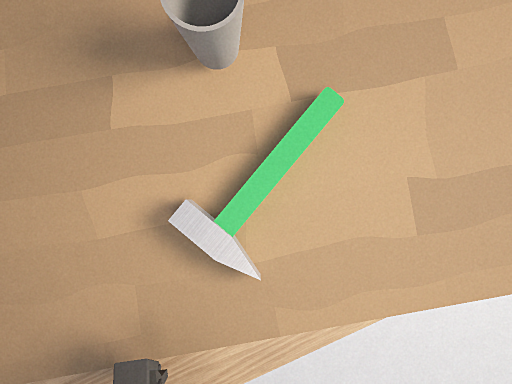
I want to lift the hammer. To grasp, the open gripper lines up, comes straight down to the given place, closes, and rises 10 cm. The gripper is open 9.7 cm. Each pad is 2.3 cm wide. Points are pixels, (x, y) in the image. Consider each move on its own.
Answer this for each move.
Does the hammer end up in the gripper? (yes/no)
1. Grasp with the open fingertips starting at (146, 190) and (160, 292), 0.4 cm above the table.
no
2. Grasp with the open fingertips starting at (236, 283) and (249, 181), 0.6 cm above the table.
no
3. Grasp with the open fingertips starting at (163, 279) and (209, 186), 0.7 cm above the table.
yes
